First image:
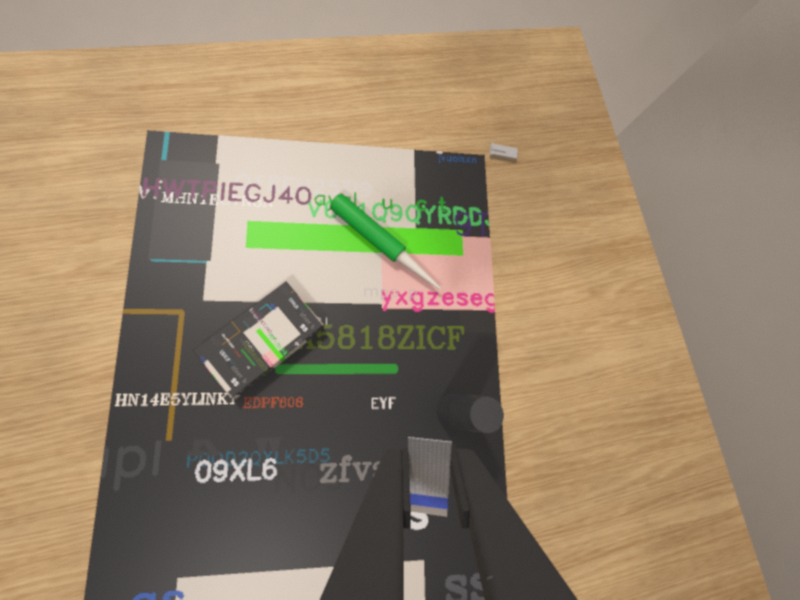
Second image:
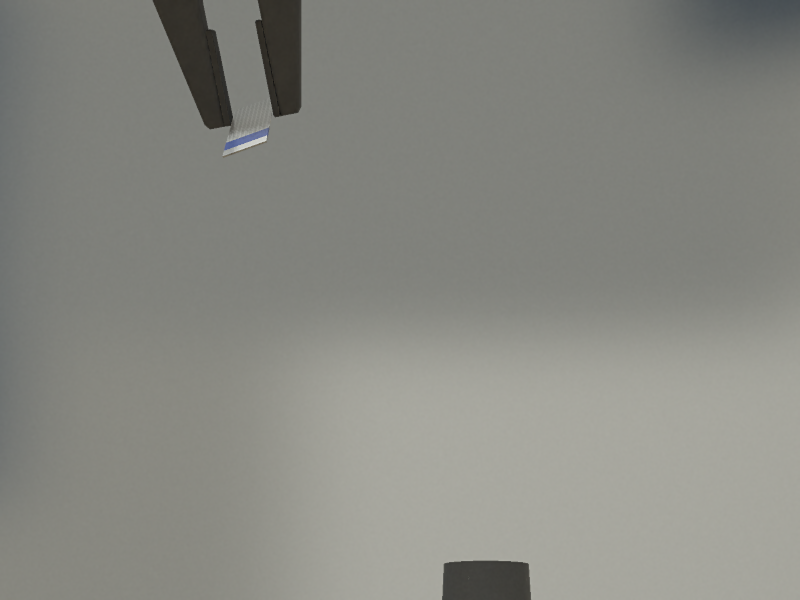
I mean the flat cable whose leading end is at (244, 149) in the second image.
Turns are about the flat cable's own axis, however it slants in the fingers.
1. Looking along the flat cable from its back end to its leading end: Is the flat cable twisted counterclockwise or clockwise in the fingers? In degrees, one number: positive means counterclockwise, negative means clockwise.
-9
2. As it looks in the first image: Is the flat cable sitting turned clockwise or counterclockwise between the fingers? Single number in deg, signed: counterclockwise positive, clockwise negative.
-9
